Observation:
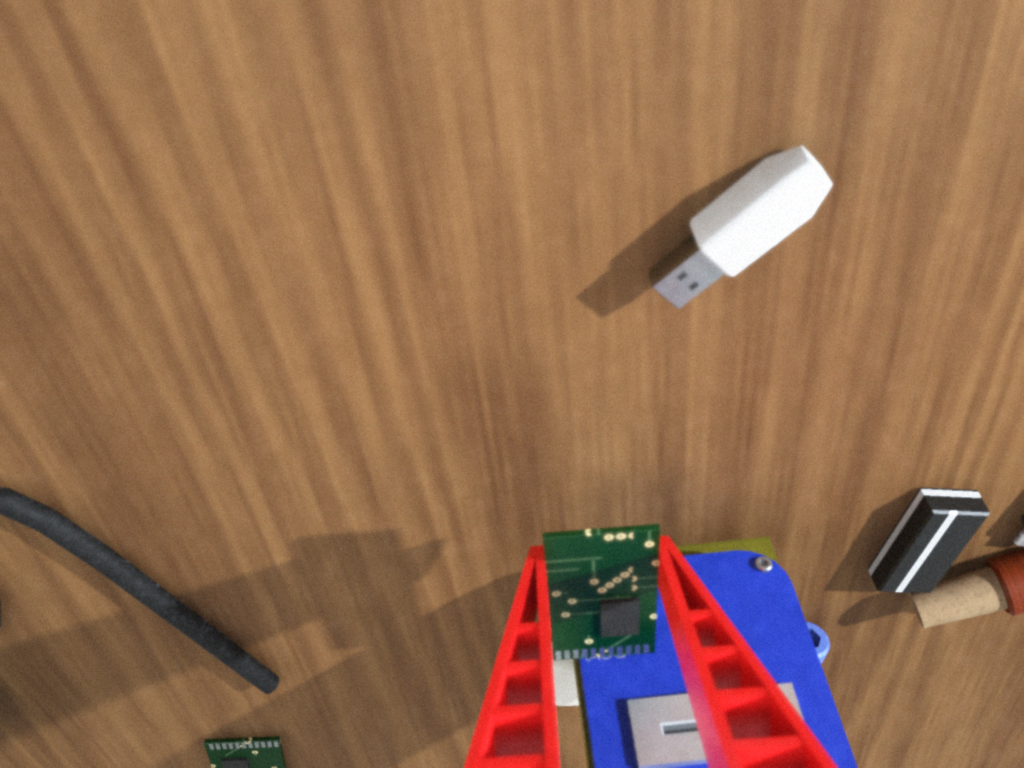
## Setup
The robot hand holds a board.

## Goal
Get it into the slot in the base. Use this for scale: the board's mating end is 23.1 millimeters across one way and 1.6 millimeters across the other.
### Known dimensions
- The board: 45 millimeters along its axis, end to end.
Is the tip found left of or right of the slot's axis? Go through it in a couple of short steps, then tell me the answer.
Tip at (603, 653), slot at (717, 723)
Gap along the axis ≈ 0.2 mm
Pushed straight in, it lands at (603, 654)
Its miss has a component of 117.5 px left
Scale that way ≈ 4.57 px/mm
Offset = 117.5 / 4.57 = 25.7 mm
=> left
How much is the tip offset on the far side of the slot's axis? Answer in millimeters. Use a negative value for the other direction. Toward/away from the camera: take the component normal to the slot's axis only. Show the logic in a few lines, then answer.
Tip at (603, 653), slot at (717, 723)
Gap along the axis ≈ 0.2 mm
Pushed straight in, it lands at (603, 654)
Its miss has a component of 55.6 px farther from the camera
Scale that way ≈ 4.11 px/mm
Offset = 55.6 / 4.11 = 13.5 mm
=> 13.5
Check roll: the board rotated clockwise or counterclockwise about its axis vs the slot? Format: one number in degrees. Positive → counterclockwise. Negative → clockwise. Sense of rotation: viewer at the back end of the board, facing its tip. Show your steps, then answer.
Across its tip, its midline runs from (553, 657) to (654, 650)
Matched to the slot, that would run from (553, 659) to (653, 648)
So it's rolled about 2° clockwise
=> -2
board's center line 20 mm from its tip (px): (602, 603)
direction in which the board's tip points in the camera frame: [0.08, 0.74, 0.67]
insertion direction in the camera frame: [0.07, 0.74, 0.67]
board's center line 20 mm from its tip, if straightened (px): (603, 603)
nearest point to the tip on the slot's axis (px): (717, 722)
